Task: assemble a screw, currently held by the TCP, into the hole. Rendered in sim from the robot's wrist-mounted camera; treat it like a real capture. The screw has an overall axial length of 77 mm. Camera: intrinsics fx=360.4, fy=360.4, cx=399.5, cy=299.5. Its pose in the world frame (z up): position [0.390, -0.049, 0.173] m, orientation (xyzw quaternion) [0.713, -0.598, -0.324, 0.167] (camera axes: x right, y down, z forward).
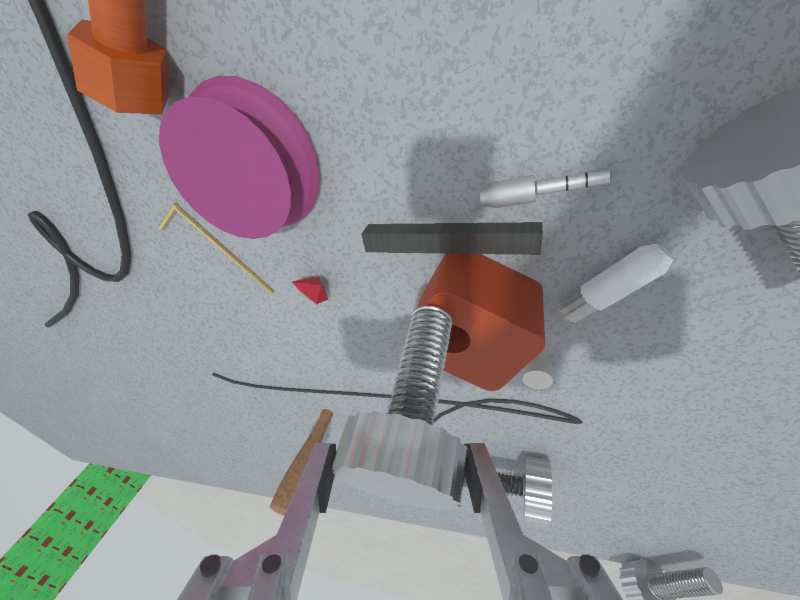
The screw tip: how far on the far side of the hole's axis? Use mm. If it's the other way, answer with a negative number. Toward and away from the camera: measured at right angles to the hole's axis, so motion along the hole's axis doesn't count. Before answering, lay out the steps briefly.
Tip at (432, 317), hole at (450, 339)
Gap along the axis ≈ 2.0 mm
Pushed straight in, it lands at (433, 314)
Its miss has a component of 19.1 px to the near side
Scale that way ≈ 1.42 px/mm
Offset = 19.1 / 1.42 = 13.5 mm
Answer: -13.5

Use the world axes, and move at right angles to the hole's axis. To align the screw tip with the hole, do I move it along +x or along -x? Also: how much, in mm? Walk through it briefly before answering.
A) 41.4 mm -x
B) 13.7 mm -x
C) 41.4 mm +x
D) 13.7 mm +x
Move right ≈ 11.2 mm, along [-0.03, -1.00, 0.00]
Move to the far side ≈ 13.4 mm, along [-1.00, 0.03, 0.00]
x: 11.2 × -0.03 + 13.4 × -1.0 = -13.7 mm
Answer: B

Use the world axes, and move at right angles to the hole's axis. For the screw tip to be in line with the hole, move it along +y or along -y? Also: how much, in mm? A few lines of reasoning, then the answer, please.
Move right ≈ 11.2 mm, along [-0.03, -1.00, 0.00]
Move to the far side ≈ 13.4 mm, along [-1.00, 0.03, 0.00]
y: 11.2 × -1.0 + 13.4 × 0.03 = -10.8 mm
Answer: -y, 10.8 mm

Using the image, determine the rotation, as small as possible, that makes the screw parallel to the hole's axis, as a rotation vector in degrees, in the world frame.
[-2, 11, 0]

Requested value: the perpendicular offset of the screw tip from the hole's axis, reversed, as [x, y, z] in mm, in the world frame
[-13.7, -10.8, 0.0]

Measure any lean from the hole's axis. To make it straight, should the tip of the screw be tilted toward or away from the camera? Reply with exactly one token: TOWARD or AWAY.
AWAY

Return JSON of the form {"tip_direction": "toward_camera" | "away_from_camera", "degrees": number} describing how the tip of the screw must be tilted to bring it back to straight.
{"tip_direction": "away_from_camera", "degrees": 11}

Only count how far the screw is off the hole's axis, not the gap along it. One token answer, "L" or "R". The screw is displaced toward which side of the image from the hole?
L

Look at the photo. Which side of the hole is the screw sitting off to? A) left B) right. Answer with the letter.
A

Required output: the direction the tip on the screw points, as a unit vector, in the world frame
[0.20, 0.04, -0.98]
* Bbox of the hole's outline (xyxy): [430, 324, 470, 353]
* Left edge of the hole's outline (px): (430, 333)
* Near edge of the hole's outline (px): (454, 325)
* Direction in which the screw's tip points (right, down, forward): [0.23, -0.77, 0.60]
